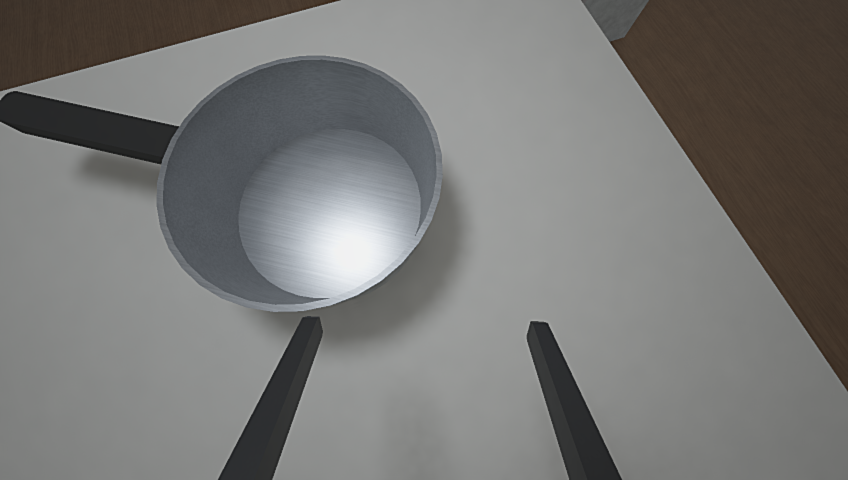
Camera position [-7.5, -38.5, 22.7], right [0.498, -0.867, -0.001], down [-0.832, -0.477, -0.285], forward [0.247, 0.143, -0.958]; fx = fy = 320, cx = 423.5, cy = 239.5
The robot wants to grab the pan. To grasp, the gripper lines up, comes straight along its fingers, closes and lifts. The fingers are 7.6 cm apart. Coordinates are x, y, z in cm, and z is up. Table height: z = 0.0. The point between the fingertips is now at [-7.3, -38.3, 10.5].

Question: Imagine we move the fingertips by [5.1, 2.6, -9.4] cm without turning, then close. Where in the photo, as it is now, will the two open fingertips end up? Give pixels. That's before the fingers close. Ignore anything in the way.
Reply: [374, 244] and [482, 246]

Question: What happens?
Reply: A finger hits the pan on the way in.
